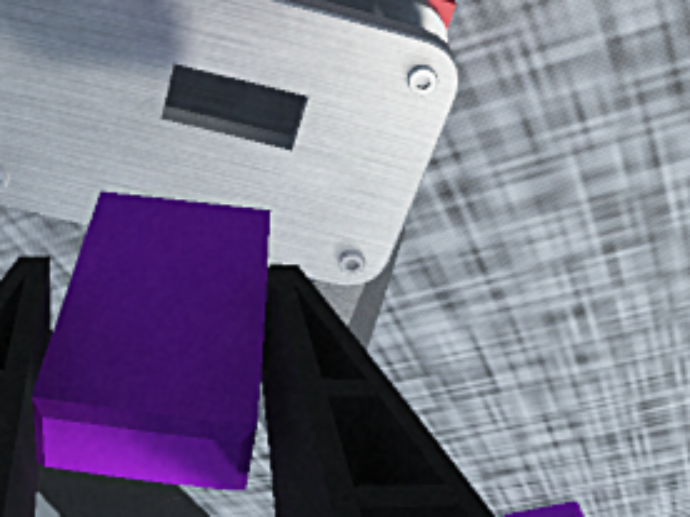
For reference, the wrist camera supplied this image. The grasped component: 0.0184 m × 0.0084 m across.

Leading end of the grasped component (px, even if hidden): (183, 226)
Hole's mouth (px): (233, 107)
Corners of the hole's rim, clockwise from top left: (173, 63), (309, 96), (292, 150), (160, 119)
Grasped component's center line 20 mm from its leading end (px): (160, 347)
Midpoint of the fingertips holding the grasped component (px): (157, 300)
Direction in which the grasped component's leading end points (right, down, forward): [0.12, -0.59, 0.80]
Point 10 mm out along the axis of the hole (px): (228, 143)
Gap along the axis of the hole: 29 mm
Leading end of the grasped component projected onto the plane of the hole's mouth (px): (209, 104)
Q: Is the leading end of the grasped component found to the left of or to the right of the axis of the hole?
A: Left
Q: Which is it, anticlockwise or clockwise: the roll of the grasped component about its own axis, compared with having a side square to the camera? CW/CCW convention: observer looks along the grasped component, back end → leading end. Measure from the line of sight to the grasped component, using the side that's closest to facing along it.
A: Anticlockwise
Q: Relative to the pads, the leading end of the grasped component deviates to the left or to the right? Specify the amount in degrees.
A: Right, 8.0 degrees
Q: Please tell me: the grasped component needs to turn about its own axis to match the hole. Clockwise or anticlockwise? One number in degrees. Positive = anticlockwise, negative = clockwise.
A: -8.0
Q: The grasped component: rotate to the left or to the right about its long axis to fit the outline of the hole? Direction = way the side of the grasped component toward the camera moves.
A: Right
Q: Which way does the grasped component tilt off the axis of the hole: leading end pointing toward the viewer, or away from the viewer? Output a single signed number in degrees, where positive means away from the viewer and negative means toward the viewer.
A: 1.0
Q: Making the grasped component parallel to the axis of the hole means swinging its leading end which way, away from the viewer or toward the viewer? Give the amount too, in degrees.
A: Toward, 1.0 degrees
